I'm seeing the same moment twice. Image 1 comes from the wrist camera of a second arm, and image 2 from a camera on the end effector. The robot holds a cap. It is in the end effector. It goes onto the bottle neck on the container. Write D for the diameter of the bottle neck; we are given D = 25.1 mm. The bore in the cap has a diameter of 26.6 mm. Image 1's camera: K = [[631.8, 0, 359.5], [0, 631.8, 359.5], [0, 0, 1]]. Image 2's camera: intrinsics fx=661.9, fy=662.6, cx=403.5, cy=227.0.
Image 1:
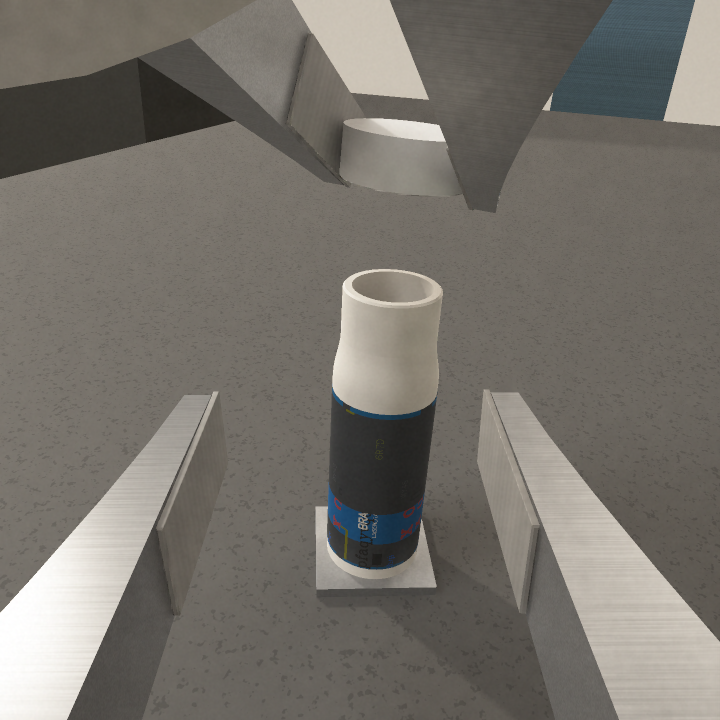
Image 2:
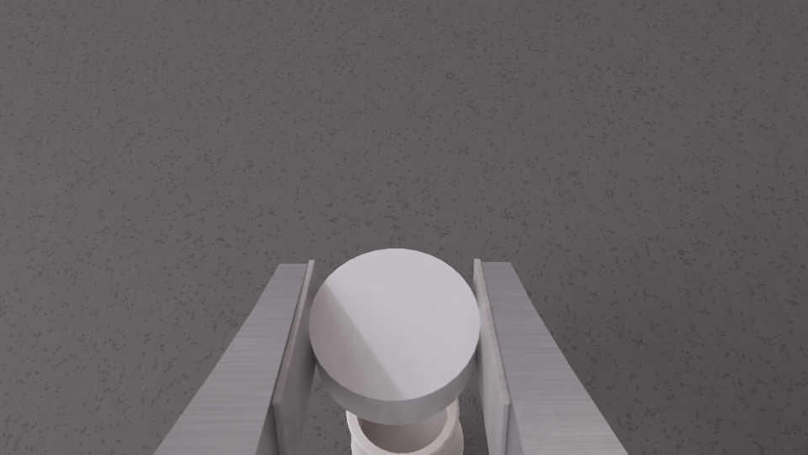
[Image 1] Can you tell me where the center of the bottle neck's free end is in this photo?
(392, 286)
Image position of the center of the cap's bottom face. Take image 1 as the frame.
(404, 180)
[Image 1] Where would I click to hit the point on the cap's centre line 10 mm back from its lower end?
(409, 135)
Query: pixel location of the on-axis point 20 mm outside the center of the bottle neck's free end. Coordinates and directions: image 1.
(399, 206)
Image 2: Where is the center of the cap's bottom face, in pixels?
(395, 347)
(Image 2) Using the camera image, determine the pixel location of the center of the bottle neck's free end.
(402, 406)
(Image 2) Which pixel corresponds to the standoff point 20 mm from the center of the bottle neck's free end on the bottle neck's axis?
(397, 370)
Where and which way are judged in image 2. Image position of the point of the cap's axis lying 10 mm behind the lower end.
(394, 322)
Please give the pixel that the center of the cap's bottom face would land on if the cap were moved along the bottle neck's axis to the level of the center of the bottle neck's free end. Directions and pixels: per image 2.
(402, 396)
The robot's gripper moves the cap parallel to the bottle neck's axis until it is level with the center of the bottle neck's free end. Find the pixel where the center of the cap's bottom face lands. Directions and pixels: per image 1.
(395, 283)
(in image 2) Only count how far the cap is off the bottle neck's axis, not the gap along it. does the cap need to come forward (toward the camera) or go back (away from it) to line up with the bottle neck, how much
forward, 2.3 mm
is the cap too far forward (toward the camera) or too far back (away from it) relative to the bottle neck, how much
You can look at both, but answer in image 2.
too far back, 2.3 mm
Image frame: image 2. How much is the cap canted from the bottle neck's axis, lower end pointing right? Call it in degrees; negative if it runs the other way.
-2
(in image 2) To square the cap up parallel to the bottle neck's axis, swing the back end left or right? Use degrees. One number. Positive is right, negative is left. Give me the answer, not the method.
-2
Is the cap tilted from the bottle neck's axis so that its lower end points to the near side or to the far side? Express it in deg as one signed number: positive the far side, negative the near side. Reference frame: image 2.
-1
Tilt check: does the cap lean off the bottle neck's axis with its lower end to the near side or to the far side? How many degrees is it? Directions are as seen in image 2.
1° to the near side
